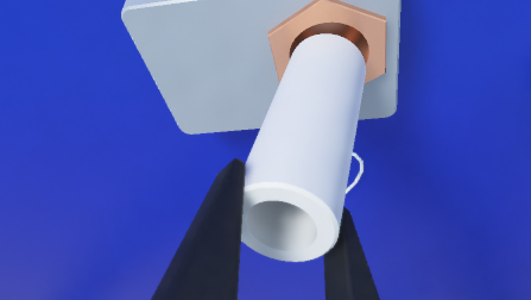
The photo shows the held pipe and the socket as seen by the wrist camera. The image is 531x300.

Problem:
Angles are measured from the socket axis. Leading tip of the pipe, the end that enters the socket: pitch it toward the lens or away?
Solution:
Toward the lens

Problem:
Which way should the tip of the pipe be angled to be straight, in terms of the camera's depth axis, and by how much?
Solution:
Toward the camera, 14°

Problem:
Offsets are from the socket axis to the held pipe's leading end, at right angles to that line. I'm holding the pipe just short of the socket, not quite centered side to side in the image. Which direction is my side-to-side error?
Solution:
Leftward.

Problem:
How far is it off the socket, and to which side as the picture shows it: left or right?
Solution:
0.9 mm to the left

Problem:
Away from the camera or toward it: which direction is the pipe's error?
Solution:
Away from the camera.

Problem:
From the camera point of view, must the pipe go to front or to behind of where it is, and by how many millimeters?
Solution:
To front, 1.7 mm

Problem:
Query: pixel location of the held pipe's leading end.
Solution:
(327, 69)

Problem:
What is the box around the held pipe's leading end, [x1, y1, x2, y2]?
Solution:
[289, 33, 365, 101]

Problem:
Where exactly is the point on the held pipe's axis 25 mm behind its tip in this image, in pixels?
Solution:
(316, 105)

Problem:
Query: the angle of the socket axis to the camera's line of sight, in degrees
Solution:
41

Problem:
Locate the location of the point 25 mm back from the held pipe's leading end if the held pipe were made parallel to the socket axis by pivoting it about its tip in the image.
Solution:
(328, 118)

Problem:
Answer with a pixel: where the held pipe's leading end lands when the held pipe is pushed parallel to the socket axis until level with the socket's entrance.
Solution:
(326, 58)

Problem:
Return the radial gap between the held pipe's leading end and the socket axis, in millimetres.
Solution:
1.9
